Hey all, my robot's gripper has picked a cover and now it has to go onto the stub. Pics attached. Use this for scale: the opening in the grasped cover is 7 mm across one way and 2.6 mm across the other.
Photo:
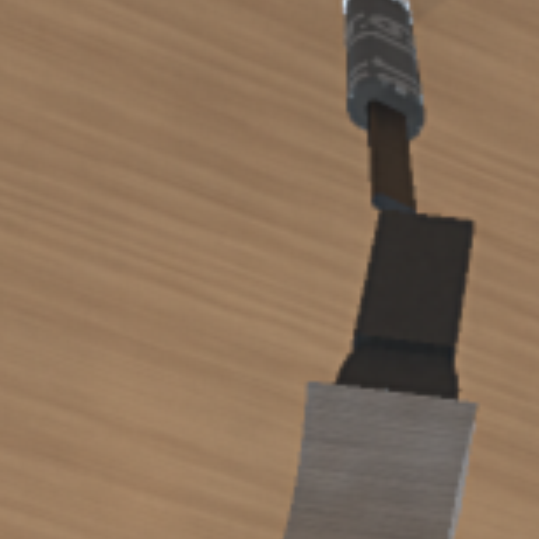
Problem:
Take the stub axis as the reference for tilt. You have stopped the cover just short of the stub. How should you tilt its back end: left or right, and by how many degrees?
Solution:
Right, 11°

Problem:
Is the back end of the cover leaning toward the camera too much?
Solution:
No

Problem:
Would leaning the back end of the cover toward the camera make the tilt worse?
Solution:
No

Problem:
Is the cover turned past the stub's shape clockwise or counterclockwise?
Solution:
counterclockwise

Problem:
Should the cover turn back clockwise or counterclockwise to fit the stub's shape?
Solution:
clockwise

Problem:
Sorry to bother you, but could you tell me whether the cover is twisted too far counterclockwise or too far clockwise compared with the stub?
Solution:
Counterclockwise

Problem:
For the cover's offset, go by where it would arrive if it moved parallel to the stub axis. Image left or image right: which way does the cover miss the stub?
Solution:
Image right

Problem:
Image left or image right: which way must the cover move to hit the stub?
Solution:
Image left
